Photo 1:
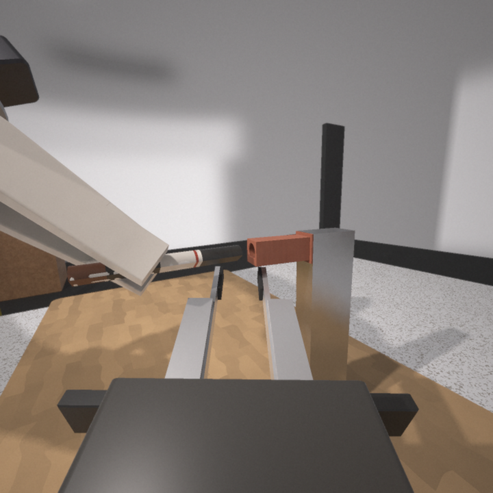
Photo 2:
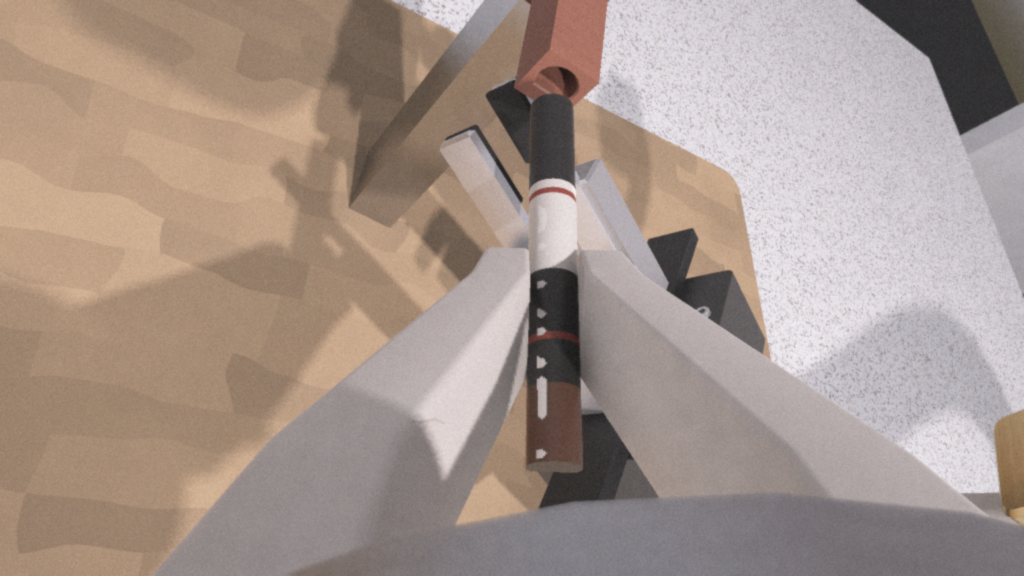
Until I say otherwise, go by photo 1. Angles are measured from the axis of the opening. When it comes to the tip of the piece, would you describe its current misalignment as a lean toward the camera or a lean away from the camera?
Away

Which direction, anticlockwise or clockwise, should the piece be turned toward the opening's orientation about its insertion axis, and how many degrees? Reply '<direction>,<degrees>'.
clockwise,33

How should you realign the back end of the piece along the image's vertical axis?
Tilt it up
